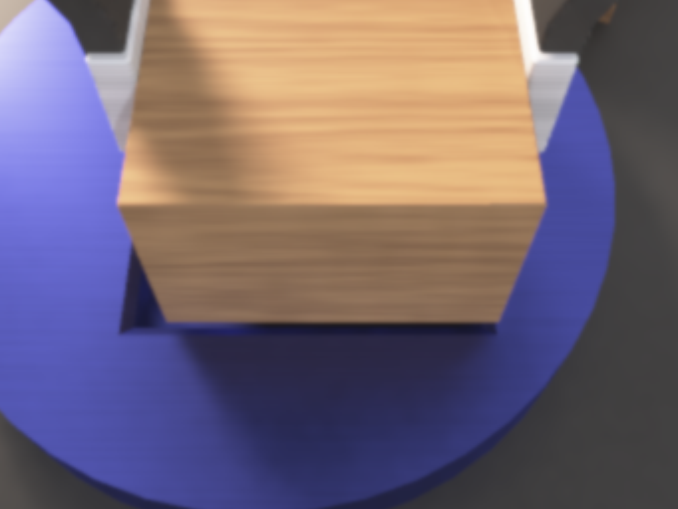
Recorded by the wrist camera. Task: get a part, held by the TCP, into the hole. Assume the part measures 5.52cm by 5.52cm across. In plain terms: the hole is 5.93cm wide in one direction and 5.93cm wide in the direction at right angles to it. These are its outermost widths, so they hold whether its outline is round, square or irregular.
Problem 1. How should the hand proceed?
Move the part 4 mm left and 2 mm to the far side. Then guide it straight in.
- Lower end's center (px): [332, 179]
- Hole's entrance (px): [310, 171]
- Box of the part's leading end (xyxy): [167, 60, 498, 322]
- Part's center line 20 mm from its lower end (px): [332, 118]
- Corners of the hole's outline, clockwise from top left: [168, 48], [455, 47], [483, 323], [131, 323]
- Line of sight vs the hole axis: 31 degrees
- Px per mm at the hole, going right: 5.3
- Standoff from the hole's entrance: 1 mm
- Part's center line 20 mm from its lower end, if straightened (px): [332, 118]
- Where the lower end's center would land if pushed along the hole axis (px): [332, 182]
